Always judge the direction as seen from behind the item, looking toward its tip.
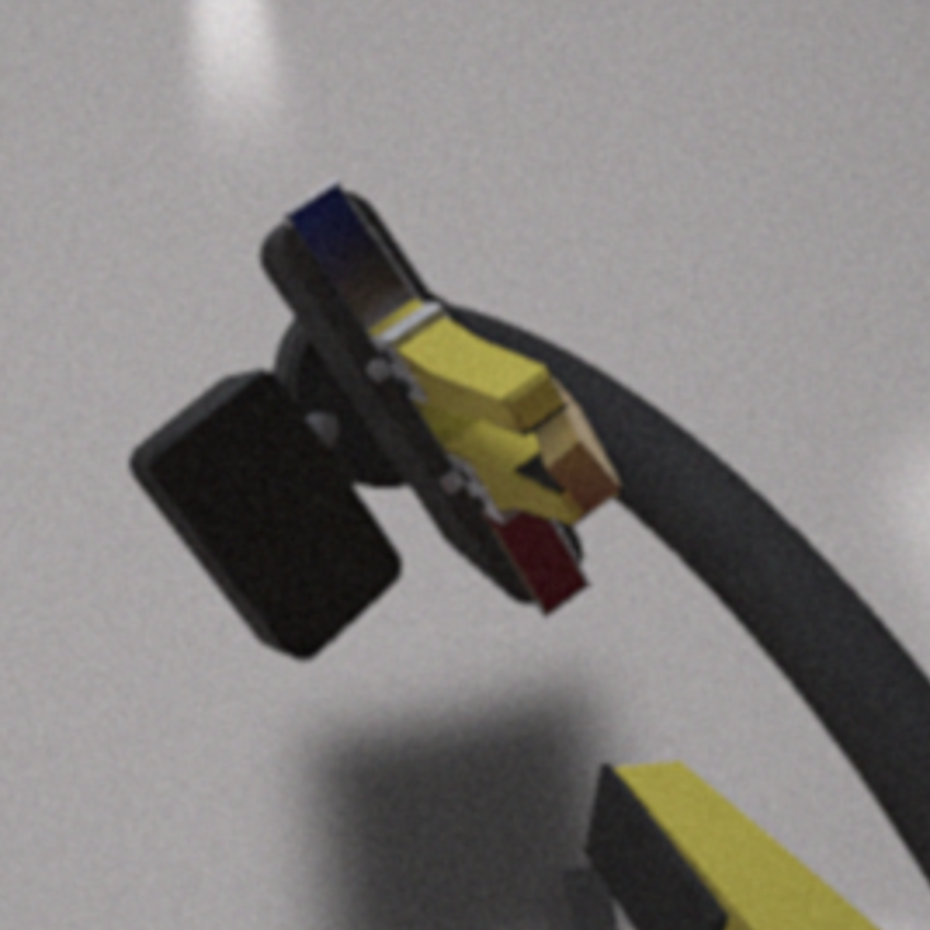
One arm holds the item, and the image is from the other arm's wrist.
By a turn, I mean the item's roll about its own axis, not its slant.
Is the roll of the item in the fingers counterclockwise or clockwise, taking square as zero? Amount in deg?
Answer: clockwise, 11°

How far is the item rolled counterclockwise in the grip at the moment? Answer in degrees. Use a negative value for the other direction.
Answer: -11
